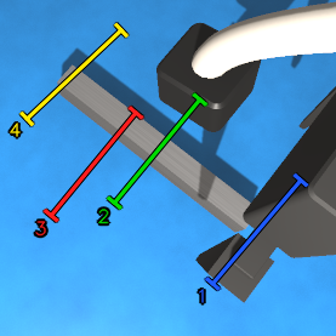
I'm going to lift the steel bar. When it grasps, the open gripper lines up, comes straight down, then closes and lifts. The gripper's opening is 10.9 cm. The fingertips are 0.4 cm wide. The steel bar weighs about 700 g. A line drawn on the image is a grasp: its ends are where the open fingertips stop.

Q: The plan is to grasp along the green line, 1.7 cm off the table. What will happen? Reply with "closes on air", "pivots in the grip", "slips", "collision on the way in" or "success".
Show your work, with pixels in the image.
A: Open fingertips: (114, 202) and (199, 99)
Way in: clear.
The fingers overlap it by 0.9 cm from their tips.
Width at the pads: 1.8 cm
Once gripped, the pads press on it head-on.
Weight: about 700 g
Center of mass: (153, 148), 0.3 cm horizontally from the middle of where it's gripped
The pads can hold that.
Answer: success
